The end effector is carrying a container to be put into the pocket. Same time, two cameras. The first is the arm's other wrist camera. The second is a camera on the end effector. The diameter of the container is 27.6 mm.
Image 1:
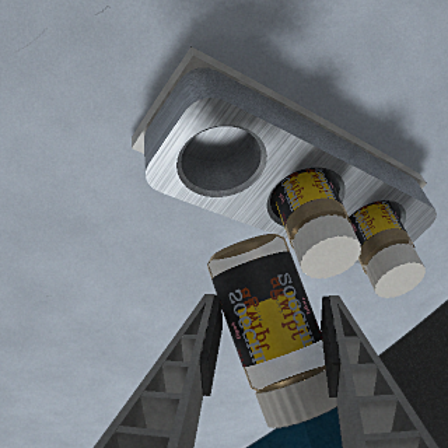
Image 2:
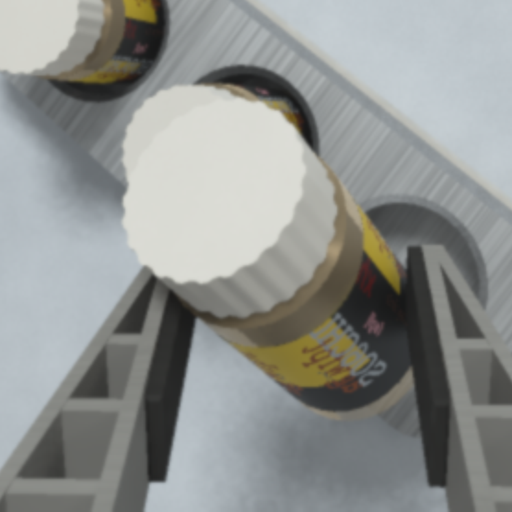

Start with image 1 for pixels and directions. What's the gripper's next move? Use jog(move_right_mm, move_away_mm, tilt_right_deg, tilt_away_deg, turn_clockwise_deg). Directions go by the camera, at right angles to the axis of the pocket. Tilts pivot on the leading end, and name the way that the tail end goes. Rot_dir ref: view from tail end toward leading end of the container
jog(-0.2, 2.0, -5, -30, 0)
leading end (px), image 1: (244, 247)
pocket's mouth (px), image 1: (222, 163)
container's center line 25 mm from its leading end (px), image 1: (269, 317)
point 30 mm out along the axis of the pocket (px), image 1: (235, 214)
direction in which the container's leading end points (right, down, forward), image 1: [-0.34, -0.88, 0.32]
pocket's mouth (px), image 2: (400, 282)
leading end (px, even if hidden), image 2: (356, 338)
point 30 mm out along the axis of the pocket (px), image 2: (375, 307)
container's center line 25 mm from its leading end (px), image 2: (304, 283)
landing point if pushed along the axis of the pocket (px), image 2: (401, 291)
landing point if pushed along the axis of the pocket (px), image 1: (221, 159)
